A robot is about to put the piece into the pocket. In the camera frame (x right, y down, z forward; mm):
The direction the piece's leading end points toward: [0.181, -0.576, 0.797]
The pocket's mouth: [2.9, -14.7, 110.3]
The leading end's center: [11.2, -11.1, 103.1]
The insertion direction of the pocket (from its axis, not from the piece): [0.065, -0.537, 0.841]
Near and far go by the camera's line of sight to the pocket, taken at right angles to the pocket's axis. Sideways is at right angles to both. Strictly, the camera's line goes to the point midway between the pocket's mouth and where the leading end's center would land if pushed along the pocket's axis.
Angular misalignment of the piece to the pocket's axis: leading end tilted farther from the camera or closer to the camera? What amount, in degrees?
Closer, 3°

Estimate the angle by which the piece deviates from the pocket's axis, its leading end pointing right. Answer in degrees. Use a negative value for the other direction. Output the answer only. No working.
7

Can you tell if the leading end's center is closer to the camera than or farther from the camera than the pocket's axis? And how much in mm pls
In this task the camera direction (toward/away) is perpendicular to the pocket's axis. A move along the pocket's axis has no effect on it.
Closer, 0.7 mm

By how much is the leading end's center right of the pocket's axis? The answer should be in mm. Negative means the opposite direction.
8.8
